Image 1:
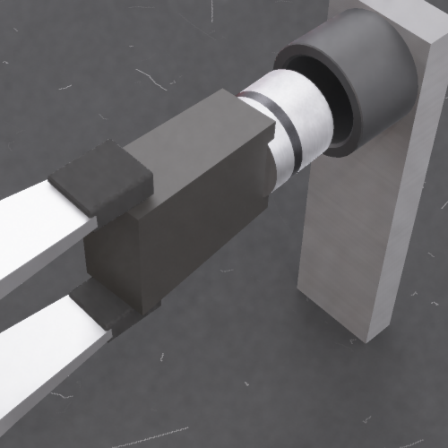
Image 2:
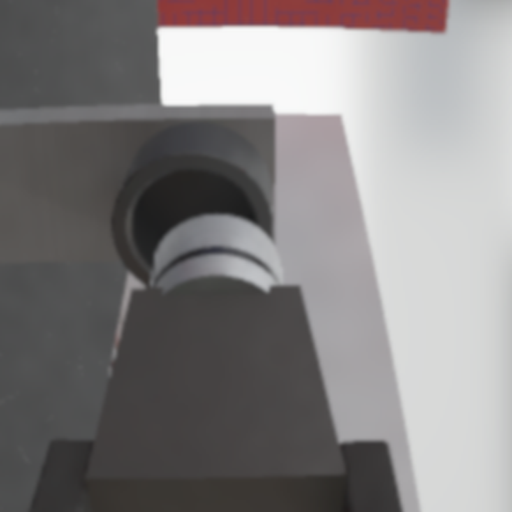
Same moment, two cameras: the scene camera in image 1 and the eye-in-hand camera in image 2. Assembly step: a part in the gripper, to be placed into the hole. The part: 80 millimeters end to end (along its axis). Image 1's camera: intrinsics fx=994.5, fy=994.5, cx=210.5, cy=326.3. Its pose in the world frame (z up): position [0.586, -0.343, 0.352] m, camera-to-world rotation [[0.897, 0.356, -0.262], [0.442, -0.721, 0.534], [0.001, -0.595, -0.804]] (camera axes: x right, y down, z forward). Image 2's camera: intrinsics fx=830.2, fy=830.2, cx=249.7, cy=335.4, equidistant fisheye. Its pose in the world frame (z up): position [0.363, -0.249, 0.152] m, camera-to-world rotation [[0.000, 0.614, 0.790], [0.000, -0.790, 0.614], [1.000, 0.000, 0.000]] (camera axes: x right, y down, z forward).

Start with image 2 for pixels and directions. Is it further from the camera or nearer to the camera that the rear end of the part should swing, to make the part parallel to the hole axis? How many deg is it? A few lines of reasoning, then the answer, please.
If it were straight, the part would be seen about 26° from end-on
It's seen about 31° from end-on
Its rear end leans 31 - 26 = 5° further from the camera, so its leading end points nearer to the camera
=> 5° nearer
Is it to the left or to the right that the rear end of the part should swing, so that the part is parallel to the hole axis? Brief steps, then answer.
Leading end at (216, 268)
50 mm back along its center line: (217, 408)
If it were straight, that would be at (207, 390)
The difference has a component of 11.9 px to the right
At about 5.47 px/mm, that's 11.9 / 5.47 = 2.2 mm
Its rear end leans asin(2.2 / 50) = 3° that way, so its leading end points to the left
=> Left
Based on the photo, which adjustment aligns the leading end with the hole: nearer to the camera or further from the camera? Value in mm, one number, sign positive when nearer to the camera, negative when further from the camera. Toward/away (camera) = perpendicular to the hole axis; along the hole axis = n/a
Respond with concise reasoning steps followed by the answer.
Image 2: leading end at (216, 268), hole at (192, 230)
Image 1: leading end at (297, 111), hole at (315, 102)
Let g be the gap along the axis, d the offset away from image 2's camera, and s the offset to the right in image 2
s ≈ 6.9 mm
In image 2 it looks 8.0 mm out along the axis: 0.4 g + 0.91 d - 0.04 s = 8.0
In image 1 it looks 6.1 mm out along the axis: 0.81 g - 0.29 d - 0.51 s = 6.1
Solving: g = 13.1 mm, d = 3.3 mm
=> 3.3
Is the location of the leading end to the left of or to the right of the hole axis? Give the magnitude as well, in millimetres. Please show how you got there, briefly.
Leading end at (216, 268), hole at (192, 230)
Gap along the axis ≈ 13.1 mm
Pushed straight in, it lands at (218, 245)
Its miss has a component of 28.2 px to the right
Scale that way ≈ 4.06 px/mm
Offset = 28.2 / 4.06 = 6.9 mm
=> 6.9 mm right
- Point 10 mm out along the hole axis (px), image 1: (293, 116)
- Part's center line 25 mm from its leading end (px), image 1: (243, 151)
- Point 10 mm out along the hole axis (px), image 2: (189, 246)
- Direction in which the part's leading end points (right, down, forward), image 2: [-0.03, -0.58, 0.81]
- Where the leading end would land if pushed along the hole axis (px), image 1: (326, 92)
